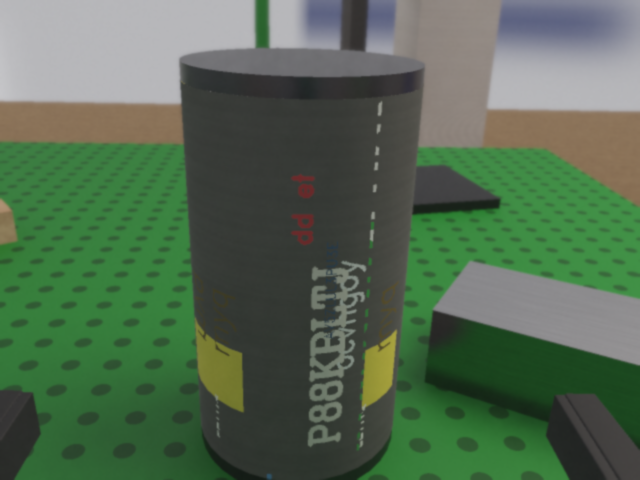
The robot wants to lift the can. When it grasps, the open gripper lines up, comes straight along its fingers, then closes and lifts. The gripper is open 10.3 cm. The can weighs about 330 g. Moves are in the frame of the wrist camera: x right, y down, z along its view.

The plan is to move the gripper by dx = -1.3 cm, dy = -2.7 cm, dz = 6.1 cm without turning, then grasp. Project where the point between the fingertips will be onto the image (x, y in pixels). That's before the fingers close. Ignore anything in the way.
(260, 264)

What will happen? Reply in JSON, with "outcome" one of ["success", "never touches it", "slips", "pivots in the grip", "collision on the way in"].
{"outcome": "success"}

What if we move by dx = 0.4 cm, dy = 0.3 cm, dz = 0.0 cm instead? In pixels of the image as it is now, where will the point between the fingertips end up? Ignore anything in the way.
(316, 426)

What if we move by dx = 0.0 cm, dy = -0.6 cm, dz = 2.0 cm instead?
(300, 365)

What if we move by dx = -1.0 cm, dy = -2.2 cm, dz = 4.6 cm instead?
(268, 287)

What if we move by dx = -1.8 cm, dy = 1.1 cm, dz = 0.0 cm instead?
(210, 469)
